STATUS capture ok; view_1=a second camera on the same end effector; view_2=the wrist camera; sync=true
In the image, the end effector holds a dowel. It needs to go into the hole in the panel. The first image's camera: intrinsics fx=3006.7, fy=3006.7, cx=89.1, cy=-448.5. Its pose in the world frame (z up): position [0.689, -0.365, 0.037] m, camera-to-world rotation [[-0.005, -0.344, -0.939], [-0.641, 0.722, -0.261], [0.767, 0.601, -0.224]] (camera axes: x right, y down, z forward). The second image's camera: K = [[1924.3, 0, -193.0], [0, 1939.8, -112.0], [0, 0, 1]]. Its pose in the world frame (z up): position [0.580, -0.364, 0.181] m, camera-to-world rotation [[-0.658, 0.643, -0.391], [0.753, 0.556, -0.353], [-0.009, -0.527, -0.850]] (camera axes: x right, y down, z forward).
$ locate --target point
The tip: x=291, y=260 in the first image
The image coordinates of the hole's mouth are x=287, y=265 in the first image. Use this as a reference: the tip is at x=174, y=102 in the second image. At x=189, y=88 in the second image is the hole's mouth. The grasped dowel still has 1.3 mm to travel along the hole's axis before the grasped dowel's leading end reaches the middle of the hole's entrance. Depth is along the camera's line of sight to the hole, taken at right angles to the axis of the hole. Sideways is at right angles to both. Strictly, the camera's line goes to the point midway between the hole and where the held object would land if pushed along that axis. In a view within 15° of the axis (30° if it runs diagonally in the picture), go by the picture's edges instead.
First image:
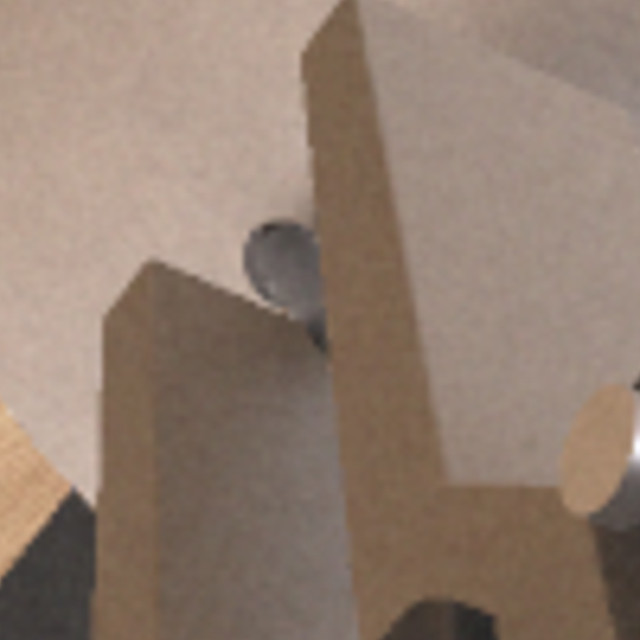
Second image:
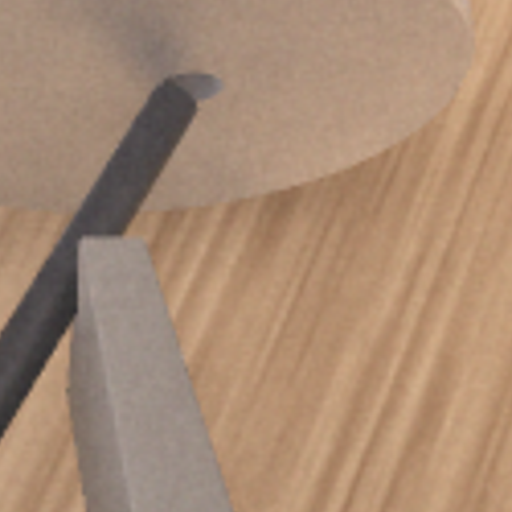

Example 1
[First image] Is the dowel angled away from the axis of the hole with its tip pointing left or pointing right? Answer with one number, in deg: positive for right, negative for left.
-11
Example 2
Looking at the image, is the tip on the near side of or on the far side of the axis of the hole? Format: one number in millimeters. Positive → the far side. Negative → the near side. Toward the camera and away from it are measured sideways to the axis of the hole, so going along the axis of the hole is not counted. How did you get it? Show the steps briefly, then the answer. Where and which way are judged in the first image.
The first image: tip at x=291, y=260, hole at x=287, y=265
The second image: tip at x=174, y=102, hole at x=189, y=88
Let g be the gap along the axis, d the offset away from the first image's camera, and s the offset to the right in the first image
s ≈ 0.0 mm
In the first image it looks -0.4 mm out along the axis: 0.56 g + 0.83 d = -0.4
In the second image it looks 1.1 mm out along the axis: 0.9 g + 0.11 d - 0.41 s = 1.1
Solving: g = 1.4 mm, d = -1.4 mm
So: -1.4
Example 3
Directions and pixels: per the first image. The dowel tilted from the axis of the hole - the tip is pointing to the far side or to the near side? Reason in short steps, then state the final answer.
Tip at x=291, y=260
10 mm back along its center line: x=314, y=285
If it were straight, that would be at x=226, y=335
The difference has a component of 78.8 px to the near side
At about 14.77 px/mm, that's 78.8 / 14.77 = 5.3 mm
Its rear end leans asin(5.3 / 10) = 32° that way, so its tip points to the far side
So: far side
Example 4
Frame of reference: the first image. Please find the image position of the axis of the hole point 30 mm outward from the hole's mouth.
x=71, y=514
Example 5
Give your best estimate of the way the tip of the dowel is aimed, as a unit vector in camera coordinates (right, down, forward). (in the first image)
[-0.06, 0.10, 0.99]
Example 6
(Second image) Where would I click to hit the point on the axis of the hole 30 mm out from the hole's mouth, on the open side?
x=229, y=438
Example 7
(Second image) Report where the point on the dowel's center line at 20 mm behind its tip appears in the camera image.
x=72, y=269
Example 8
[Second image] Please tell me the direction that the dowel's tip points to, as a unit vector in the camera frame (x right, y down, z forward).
[0.53, -0.59, 0.61]
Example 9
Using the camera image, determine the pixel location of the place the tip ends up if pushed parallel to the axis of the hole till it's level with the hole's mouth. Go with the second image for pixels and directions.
x=173, y=87
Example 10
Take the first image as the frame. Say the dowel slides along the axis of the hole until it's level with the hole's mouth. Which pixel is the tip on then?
x=299, y=250
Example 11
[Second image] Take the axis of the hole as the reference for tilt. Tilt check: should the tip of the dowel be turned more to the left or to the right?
left
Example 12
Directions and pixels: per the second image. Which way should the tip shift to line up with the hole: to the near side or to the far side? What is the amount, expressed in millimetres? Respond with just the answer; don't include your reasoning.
far side, 0.3 mm
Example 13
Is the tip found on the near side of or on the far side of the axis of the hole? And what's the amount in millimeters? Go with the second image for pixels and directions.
near side, 0.3 mm
